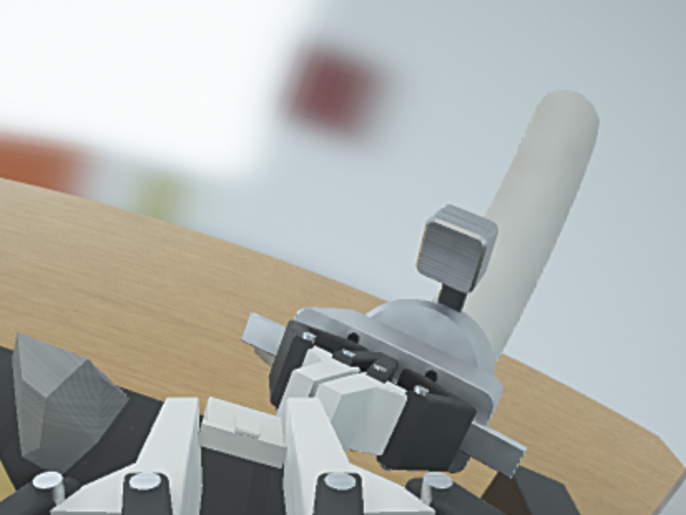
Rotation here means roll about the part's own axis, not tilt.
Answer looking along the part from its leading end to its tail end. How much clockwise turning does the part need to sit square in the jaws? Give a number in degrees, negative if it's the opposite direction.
18

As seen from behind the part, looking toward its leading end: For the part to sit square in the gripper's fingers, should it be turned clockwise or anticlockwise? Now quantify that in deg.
Anticlockwise, 18 degrees

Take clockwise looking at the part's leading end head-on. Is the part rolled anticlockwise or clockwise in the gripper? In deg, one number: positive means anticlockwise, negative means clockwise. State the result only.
18
